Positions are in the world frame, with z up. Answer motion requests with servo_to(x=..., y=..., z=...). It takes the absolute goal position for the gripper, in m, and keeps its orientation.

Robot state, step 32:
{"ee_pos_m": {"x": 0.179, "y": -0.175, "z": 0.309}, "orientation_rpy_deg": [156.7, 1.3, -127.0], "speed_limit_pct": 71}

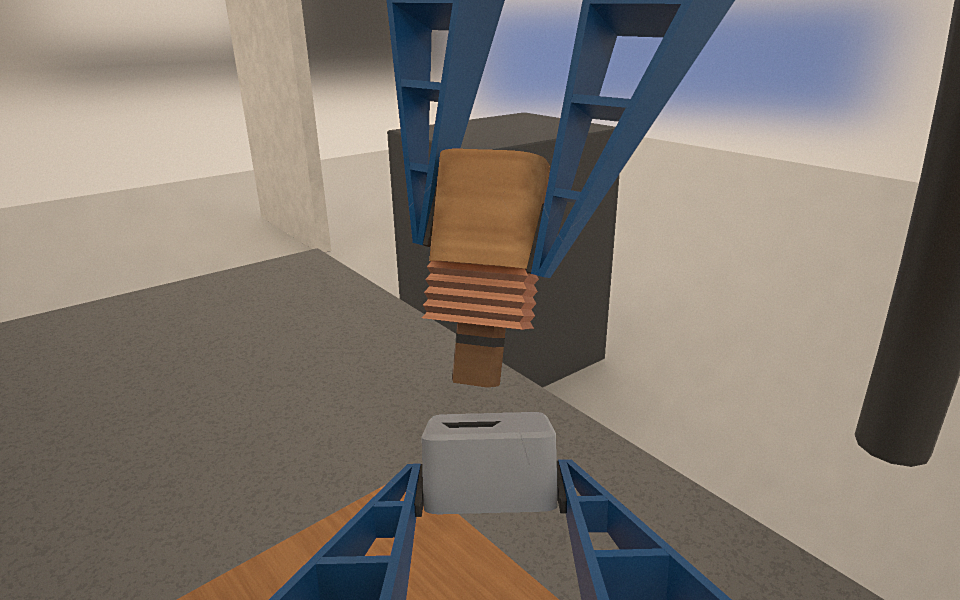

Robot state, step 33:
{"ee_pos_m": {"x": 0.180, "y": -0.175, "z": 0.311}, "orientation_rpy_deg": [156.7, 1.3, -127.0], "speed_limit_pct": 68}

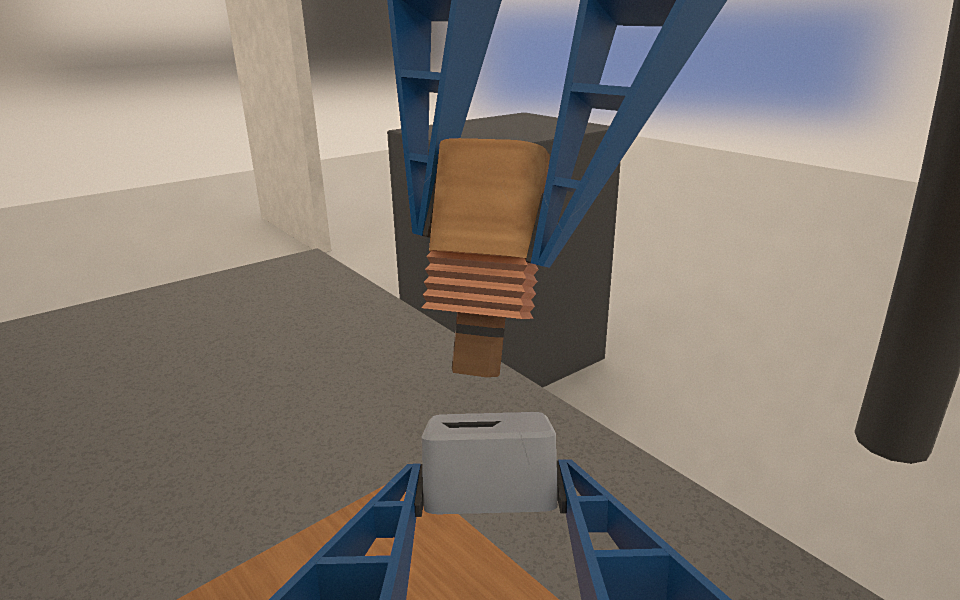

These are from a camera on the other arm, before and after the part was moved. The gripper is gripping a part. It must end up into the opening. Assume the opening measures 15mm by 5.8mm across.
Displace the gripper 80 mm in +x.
servo_to(x=0.260, y=-0.175, z=0.311)
